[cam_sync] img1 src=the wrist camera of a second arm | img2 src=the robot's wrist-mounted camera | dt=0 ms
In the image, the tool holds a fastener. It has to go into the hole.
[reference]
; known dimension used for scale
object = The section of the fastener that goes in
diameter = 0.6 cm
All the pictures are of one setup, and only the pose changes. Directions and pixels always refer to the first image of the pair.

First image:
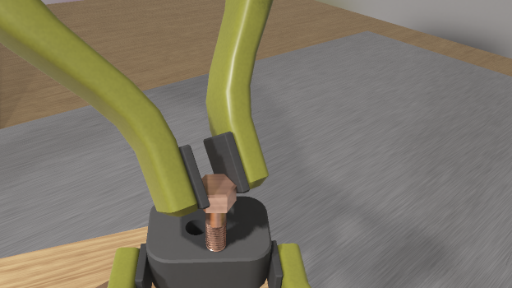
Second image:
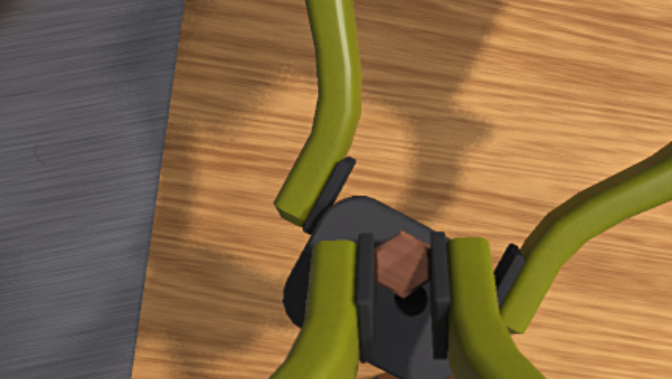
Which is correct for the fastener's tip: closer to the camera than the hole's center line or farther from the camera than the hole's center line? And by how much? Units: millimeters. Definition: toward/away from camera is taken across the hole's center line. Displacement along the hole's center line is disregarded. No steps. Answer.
Closer, 7.5 mm
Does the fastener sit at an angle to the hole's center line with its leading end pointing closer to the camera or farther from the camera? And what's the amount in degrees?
0°
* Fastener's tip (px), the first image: (216, 244)
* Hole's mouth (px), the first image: (196, 227)
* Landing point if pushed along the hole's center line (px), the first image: (216, 245)
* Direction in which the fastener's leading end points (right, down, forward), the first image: [-0.07, 0.70, 0.71]

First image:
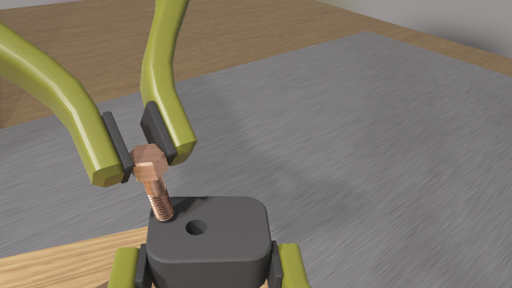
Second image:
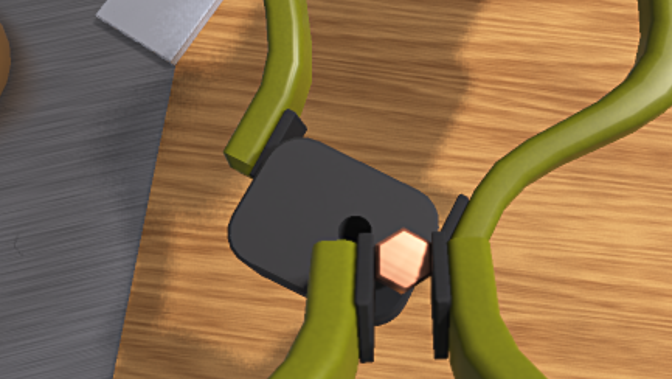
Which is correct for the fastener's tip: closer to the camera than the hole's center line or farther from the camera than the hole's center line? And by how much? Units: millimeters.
Farther, 5.0 mm
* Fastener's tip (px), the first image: (164, 214)
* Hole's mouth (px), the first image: (196, 227)
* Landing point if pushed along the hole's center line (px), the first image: (165, 218)
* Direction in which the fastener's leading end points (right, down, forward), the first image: [0.07, 0.69, 0.72]

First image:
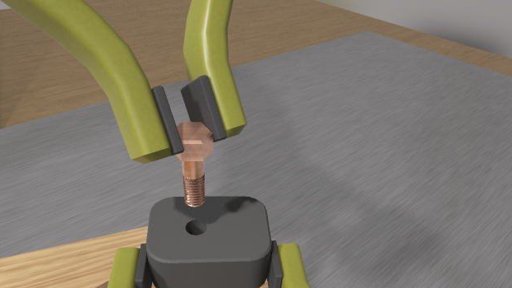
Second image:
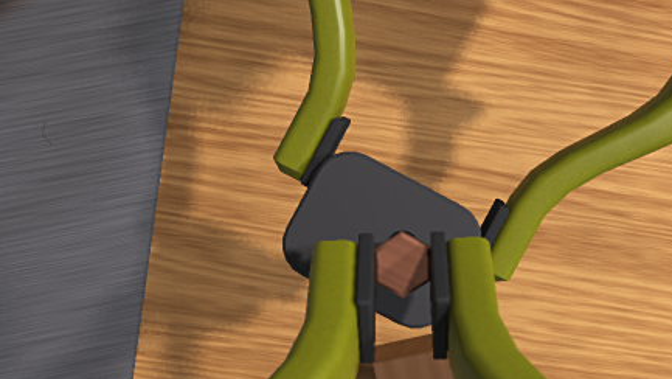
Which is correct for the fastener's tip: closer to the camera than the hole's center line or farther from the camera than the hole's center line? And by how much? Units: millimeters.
0.0 mm
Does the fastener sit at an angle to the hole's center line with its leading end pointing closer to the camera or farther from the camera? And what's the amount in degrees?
0°
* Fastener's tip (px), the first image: (194, 200)
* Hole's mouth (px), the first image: (196, 227)
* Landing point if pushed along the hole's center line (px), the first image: (196, 227)
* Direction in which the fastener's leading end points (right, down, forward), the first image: [-0.07, 0.70, 0.71]

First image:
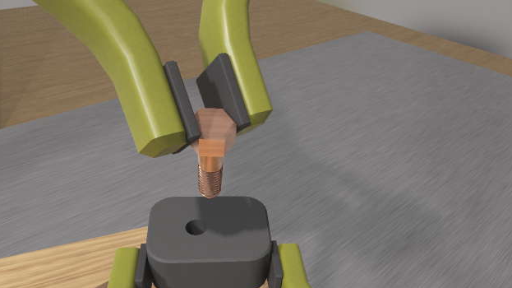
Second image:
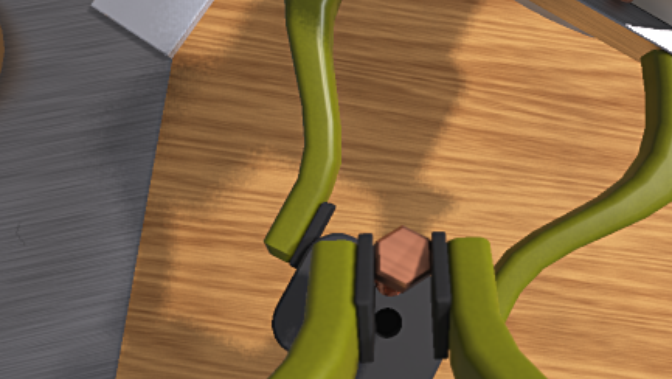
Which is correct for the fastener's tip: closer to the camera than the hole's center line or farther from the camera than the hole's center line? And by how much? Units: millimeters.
Closer, 8.0 mm
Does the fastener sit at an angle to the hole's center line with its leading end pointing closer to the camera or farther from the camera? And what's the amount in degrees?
Farther, 11°
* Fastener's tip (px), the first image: (209, 189)
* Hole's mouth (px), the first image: (196, 227)
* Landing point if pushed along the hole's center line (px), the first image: (210, 246)
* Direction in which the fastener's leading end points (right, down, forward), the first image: [-0.12, 0.55, 0.83]

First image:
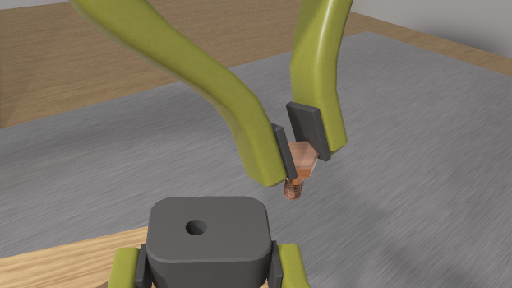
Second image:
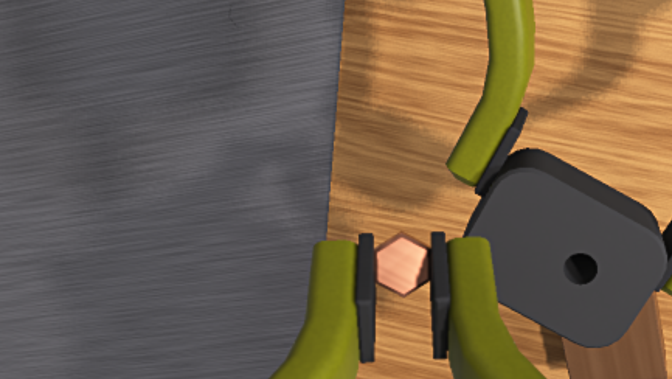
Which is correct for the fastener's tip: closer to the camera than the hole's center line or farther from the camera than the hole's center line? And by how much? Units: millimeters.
Farther, 17.6 mm
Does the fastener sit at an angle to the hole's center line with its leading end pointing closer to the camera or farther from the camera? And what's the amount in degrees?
Farther, 20°
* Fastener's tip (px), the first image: (291, 192)
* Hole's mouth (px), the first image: (196, 227)
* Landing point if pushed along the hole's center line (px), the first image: (291, 196)
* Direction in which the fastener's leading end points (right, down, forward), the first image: [-0.04, 0.41, 0.91]

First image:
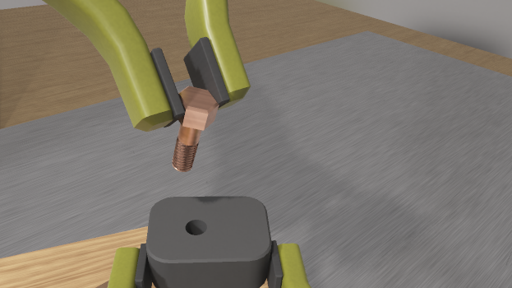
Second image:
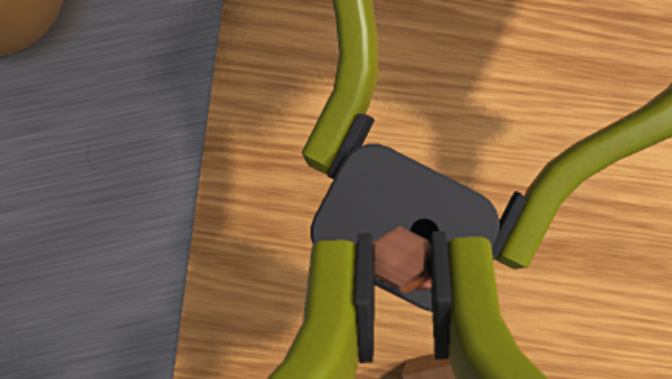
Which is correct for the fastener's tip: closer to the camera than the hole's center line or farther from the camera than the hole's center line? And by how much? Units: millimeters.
Farther, 7.2 mm
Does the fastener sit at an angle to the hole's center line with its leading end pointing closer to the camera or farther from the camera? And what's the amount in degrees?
Farther, 7°
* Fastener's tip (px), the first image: (181, 165)
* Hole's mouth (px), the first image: (196, 227)
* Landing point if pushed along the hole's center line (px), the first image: (185, 211)
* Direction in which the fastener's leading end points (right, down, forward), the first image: [-0.31, 0.60, 0.74]
